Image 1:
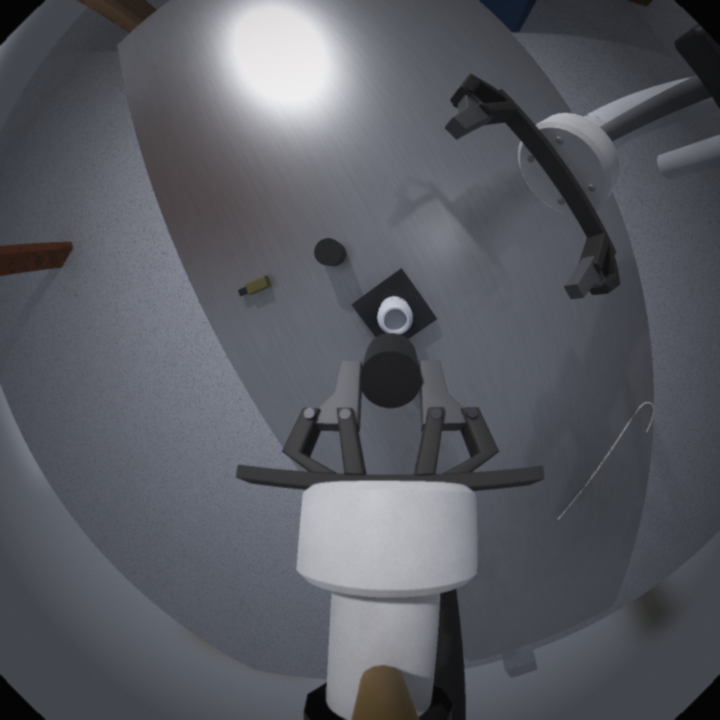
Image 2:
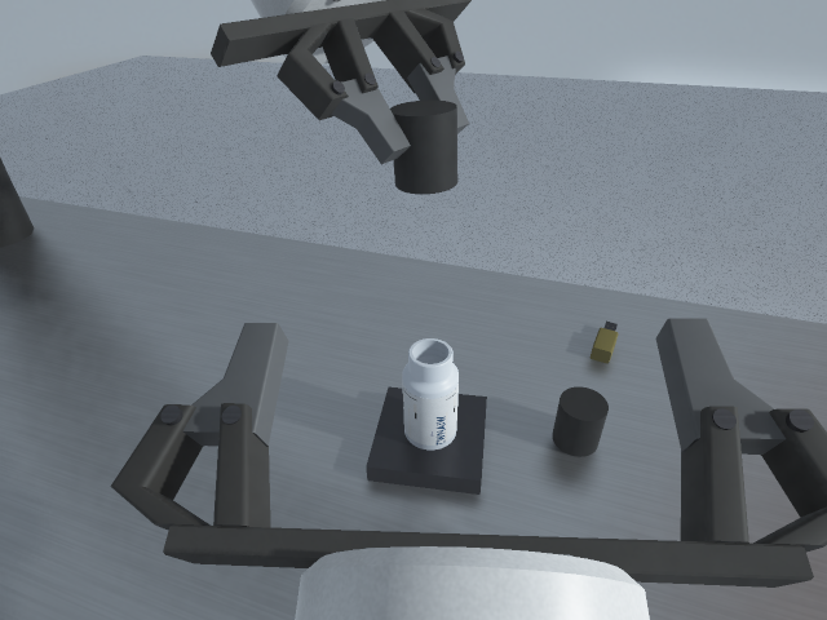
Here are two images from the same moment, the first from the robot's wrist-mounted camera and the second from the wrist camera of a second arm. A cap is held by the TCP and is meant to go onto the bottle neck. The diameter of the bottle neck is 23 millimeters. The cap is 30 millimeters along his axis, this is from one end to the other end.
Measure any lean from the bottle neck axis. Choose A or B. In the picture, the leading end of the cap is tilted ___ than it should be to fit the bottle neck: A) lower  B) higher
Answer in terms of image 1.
B

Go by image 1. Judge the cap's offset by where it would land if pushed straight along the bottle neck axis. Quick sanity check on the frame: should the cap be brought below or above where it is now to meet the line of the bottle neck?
Above

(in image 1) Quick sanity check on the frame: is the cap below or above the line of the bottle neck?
Below

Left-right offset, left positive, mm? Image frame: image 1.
3 mm
